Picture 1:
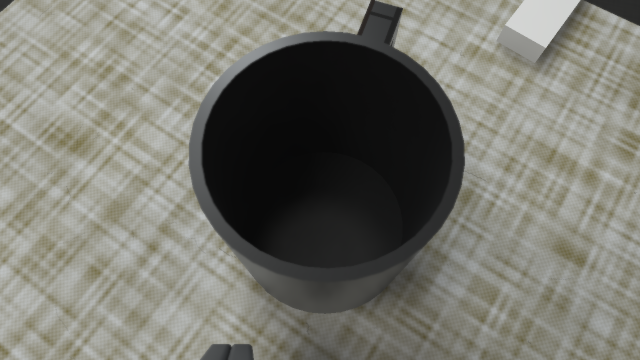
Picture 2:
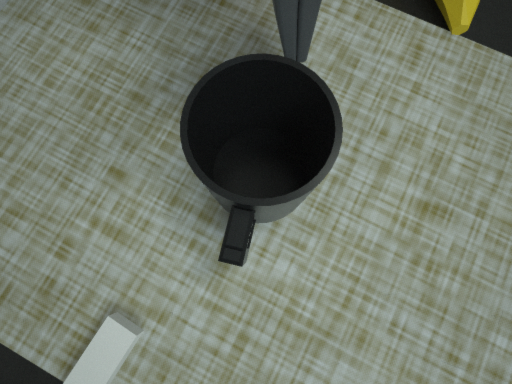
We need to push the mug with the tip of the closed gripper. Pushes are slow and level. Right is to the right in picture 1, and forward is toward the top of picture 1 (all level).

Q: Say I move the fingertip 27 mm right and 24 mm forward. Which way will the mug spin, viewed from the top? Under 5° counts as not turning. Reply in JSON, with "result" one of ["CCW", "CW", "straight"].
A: {"result": "CCW"}

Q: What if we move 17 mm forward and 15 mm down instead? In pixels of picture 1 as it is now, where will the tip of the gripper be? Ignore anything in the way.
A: [243, 298]

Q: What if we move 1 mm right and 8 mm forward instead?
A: [235, 323]

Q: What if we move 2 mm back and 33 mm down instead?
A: [248, 356]

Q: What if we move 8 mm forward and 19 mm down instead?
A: [243, 325]

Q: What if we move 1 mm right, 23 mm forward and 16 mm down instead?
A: [248, 282]

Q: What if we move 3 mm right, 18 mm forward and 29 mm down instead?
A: [256, 302]
